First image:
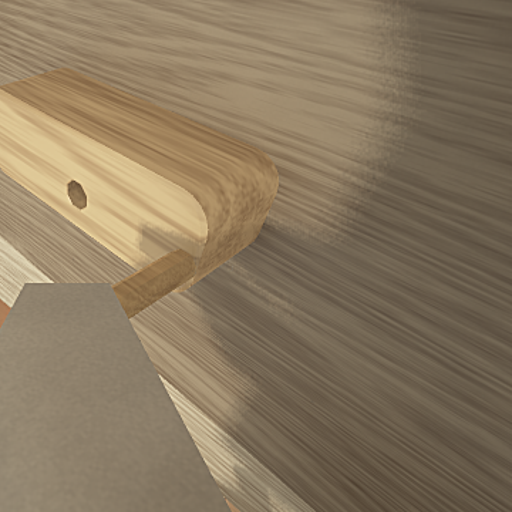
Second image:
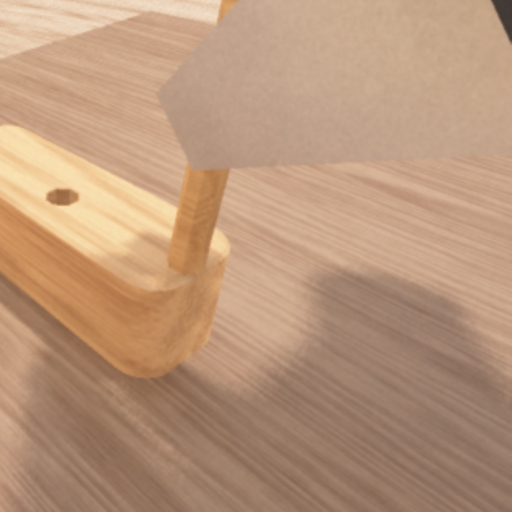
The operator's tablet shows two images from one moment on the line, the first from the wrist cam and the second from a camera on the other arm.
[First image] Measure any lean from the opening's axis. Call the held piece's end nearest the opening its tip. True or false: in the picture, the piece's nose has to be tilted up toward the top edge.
True
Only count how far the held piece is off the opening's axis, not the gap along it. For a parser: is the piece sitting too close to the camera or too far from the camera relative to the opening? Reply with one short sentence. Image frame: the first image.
It is too close to the camera.
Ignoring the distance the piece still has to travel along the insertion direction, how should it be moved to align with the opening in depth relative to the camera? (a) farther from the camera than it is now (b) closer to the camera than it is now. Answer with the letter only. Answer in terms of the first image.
a
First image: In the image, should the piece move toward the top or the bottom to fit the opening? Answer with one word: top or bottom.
top
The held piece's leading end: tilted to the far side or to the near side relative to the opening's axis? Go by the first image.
Far side
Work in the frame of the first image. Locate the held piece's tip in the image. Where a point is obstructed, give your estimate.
(182, 264)
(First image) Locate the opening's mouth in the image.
(76, 195)
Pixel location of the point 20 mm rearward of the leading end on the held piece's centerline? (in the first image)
(130, 296)
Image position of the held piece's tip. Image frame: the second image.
(185, 264)
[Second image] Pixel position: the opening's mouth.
(62, 195)
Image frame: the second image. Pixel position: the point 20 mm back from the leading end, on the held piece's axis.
(201, 192)
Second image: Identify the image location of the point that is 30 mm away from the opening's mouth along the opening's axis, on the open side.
(63, 99)
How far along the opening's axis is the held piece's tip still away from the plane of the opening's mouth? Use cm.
0.0 cm
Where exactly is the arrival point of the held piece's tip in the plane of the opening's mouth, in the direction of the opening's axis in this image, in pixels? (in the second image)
(185, 265)
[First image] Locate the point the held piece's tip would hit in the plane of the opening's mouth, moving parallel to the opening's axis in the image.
(183, 263)
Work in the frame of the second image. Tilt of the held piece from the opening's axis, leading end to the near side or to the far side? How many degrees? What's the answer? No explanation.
Near side, 3°
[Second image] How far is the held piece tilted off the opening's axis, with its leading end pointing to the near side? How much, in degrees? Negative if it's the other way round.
3
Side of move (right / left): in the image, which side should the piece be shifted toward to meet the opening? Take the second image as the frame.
Left
